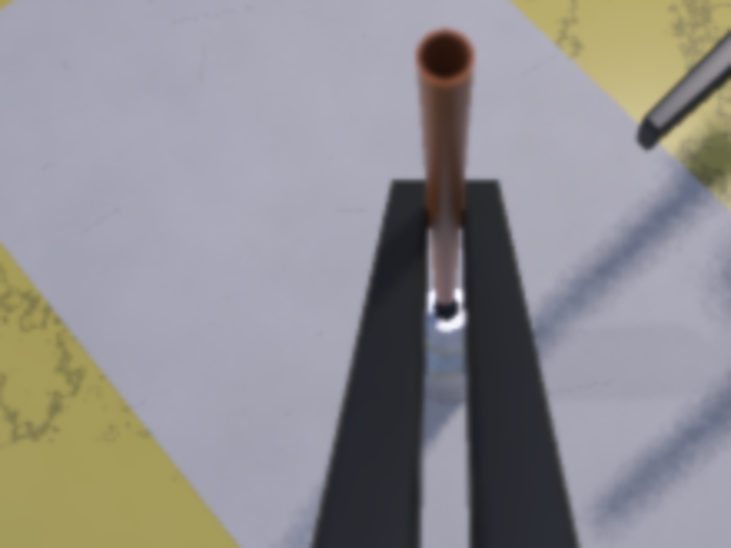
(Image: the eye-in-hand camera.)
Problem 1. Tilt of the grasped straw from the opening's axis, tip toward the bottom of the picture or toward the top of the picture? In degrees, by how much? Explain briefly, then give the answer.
Tip at (445, 293)
50 mm back along its center line: (445, 261)
If it were straight, that would be at (445, 240)
The difference has a component of 20.6 px toward the bottom of the picture
At about 4.7 px/mm, that's 20.6 / 4.7 = 4.4 mm
Its rear end leans asin(4.4 / 50) = 5° that way, so its tip points toward the top of the picture
=> 5 deg up
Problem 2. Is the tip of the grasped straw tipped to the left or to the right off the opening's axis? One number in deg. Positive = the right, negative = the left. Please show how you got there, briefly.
Tip at (445, 293)
50 mm back along its center line: (445, 261)
If it were straight, that would be at (445, 240)
The difference has a component of 0.2 px to the left
At about 4.87 px/mm, that's 0.2 / 4.87 = 0.0 mm
Its rear end leans asin(0.0 / 50) = 0° that way
=> 0
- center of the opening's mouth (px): (446, 308)
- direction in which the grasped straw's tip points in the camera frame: [0.00, 0.23, 0.97]
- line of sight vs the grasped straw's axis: 8 deg
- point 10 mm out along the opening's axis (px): (446, 300)
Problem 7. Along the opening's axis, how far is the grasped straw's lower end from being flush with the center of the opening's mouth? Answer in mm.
Unclear when looking along the axis: roughly 8 to 34 mm. A look from the side would settle it.
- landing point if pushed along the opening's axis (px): (445, 303)
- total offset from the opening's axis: 1.2 mm
